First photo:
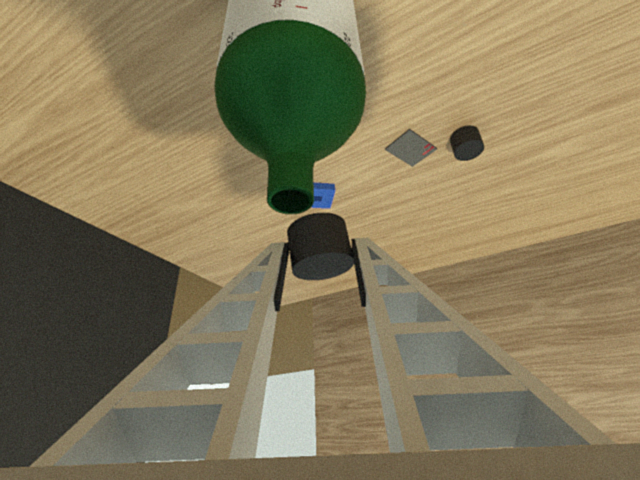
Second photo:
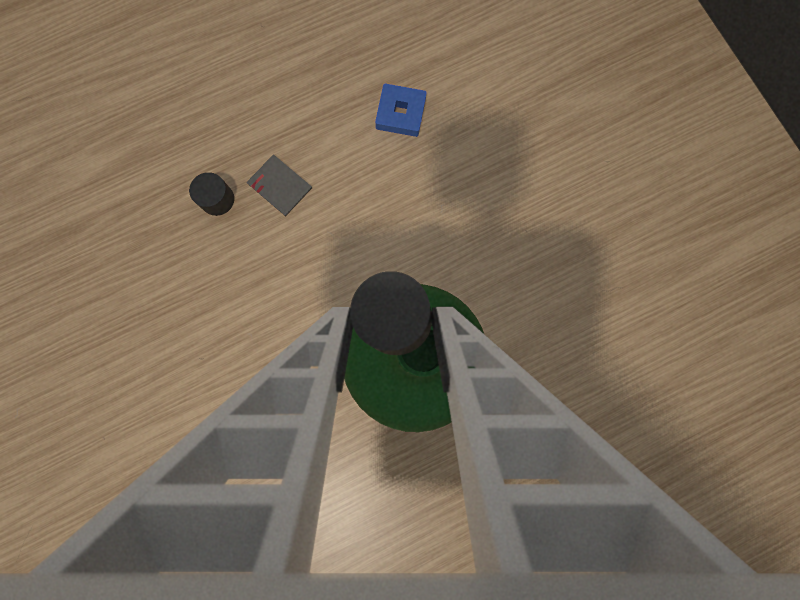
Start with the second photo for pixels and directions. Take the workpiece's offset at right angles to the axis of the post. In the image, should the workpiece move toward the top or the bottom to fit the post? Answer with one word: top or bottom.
bottom
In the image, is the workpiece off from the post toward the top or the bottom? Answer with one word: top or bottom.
top
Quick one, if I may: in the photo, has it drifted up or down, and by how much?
Up, 8.4 mm
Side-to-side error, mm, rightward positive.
-8.1 mm
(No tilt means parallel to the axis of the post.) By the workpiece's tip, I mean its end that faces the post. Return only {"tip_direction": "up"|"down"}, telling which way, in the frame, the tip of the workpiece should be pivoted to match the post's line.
{"tip_direction": "up"}
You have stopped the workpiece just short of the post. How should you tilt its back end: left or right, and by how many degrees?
Right, 7°
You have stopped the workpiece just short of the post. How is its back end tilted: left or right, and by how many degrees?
Left, 7°
